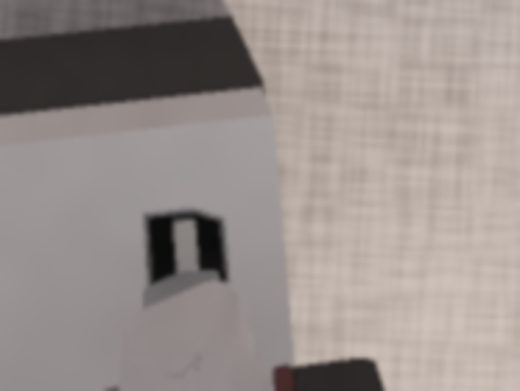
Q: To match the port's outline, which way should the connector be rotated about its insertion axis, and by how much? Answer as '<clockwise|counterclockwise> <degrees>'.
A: clockwise 16
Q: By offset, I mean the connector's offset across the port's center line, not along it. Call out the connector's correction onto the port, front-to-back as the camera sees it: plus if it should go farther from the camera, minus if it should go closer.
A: -2.8 mm
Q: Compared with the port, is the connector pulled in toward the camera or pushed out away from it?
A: Pushed out
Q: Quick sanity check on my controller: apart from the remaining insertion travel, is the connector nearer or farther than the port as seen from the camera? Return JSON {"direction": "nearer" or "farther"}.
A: {"direction": "farther"}
